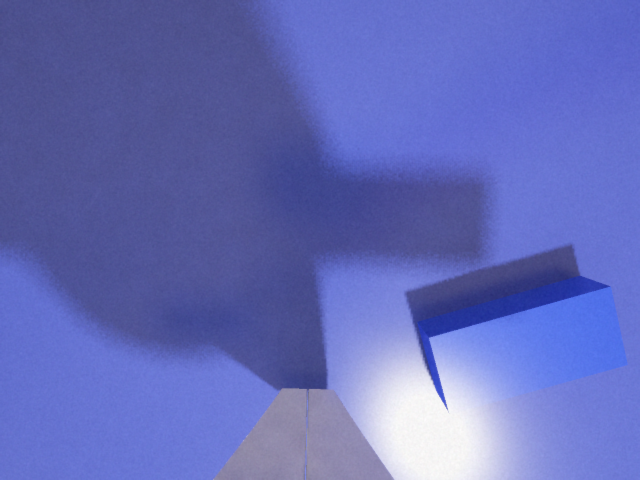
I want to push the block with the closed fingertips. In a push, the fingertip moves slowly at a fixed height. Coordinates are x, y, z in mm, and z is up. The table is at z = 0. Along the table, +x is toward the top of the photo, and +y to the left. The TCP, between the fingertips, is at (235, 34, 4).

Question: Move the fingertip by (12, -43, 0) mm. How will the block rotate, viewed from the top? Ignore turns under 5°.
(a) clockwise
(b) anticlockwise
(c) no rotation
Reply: c
